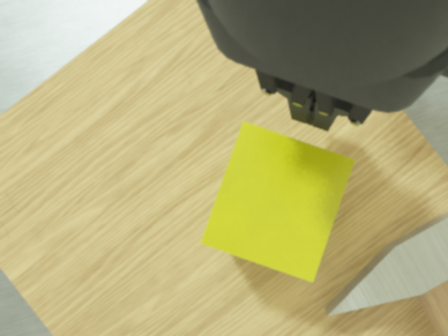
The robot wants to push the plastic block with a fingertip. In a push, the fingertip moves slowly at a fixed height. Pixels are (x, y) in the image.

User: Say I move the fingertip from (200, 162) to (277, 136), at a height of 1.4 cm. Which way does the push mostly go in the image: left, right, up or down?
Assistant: right

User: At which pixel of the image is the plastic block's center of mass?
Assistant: (280, 205)

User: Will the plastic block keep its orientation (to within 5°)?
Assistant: No
